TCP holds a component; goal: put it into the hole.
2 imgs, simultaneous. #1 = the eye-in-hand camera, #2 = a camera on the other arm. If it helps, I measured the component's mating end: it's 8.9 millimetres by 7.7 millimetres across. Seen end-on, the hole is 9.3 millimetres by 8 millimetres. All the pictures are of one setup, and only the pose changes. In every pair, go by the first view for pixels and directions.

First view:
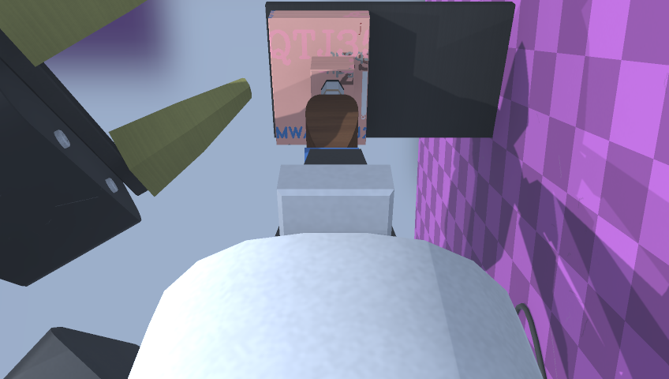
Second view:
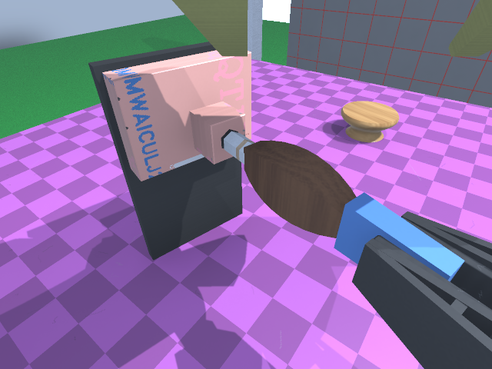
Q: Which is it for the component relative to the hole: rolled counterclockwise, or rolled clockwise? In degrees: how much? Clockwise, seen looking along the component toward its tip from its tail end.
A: 0.0°
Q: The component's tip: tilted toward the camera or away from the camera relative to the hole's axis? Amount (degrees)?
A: 0.0°
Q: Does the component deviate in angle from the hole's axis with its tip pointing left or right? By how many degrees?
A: 0.0°
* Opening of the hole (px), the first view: (332, 89)

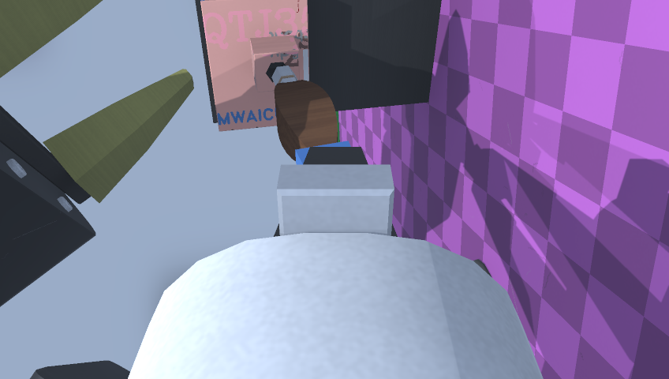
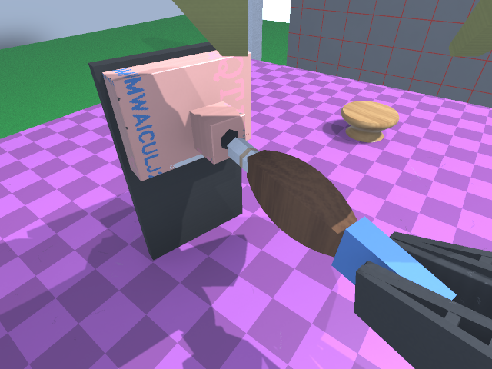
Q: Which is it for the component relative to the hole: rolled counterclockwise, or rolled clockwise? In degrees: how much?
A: 1.1° counterclockwise
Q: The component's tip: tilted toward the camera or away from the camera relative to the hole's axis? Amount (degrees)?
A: 2.2° toward
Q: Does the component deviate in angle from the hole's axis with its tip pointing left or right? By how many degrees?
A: 4.3° left
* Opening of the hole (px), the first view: (277, 72)

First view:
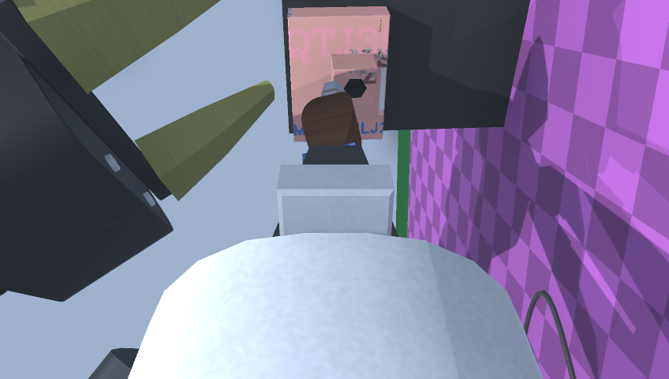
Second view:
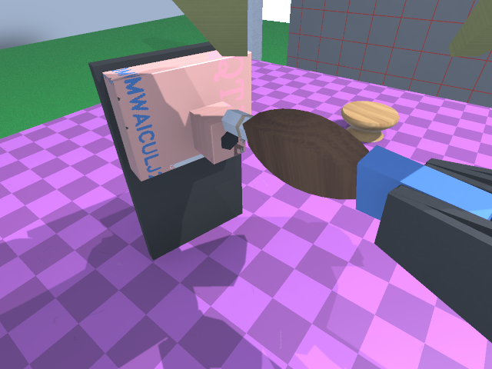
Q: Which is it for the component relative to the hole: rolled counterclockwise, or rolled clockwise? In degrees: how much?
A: 13.6° counterclockwise
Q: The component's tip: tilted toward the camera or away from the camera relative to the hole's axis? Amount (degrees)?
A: 4.1° away
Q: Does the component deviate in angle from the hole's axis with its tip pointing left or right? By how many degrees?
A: 3.1° right
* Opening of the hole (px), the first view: (355, 88)
